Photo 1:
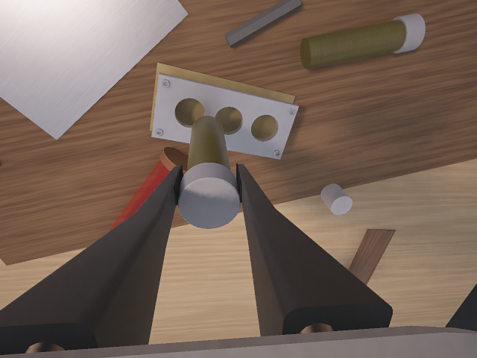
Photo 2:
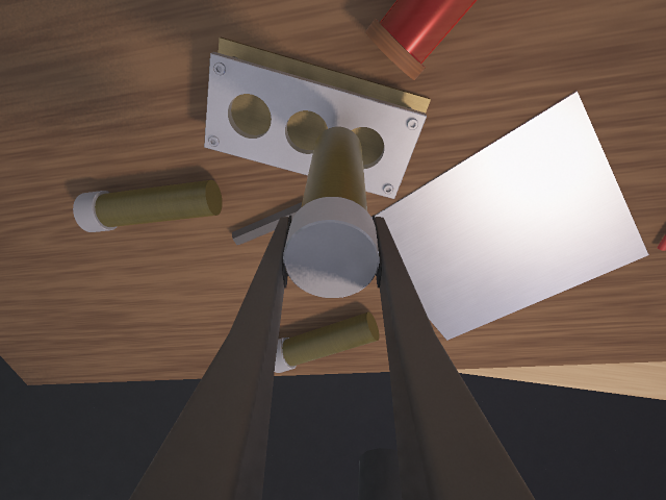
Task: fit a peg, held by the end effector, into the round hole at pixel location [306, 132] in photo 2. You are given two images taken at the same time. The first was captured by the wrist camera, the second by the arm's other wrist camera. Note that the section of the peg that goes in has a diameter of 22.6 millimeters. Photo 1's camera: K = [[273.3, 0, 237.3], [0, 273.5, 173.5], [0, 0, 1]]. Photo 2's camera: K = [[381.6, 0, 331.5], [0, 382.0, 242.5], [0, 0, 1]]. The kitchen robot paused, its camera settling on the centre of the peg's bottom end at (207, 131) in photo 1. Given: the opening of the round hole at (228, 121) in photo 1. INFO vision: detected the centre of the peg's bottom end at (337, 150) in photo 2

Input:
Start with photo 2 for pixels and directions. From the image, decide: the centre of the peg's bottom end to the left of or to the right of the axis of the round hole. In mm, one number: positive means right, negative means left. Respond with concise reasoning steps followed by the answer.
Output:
Tip at (337, 150), round hole at (306, 132)
Gap along the axis ≈ 22.8 mm
Pushed straight in, it lands at (341, 135)
Its miss has a component of 33.4 px right
Scale that way ≈ 1.92 px/mm
Offset = 33.4 / 1.92 = 17.4 mm
Answer: 17.4
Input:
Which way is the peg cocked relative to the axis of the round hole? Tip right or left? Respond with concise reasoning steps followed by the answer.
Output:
Tip at (337, 150)
50 mm back along its center line: (335, 197)
If it were straight, that would be at (328, 197)
The difference has a component of 6.2 px right
At about 2.74 px/mm, that's 6.2 / 2.74 = 2.3 mm
Its tail end leans asin(2.3 / 50) = 3° that way, so its tip points left
Answer: left
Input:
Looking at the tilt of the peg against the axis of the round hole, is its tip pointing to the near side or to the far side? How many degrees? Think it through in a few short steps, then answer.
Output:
Tip at (337, 150)
50 mm back along its center line: (335, 197)
If it were straight, that would be at (328, 197)
The difference has a component of 2.4 px to the near side
At about 2.47 px/mm, that's 2.4 / 2.47 = 1.0 mm
Its tail end leans asin(1.0 / 50) = 1° that way, so its tip points to the far side
Answer: far side, 1 degree
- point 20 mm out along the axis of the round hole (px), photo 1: (232, 129)
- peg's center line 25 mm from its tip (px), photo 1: (207, 144)
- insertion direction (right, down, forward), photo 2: [0.08, -0.55, 0.83]
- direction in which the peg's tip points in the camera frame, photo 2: [0.03, -0.55, 0.84]
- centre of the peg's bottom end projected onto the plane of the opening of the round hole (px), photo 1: (205, 121)
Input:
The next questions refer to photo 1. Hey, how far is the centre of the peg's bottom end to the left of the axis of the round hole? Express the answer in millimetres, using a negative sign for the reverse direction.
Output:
17.4
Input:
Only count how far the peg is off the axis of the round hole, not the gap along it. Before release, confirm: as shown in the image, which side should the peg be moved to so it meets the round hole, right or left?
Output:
Right
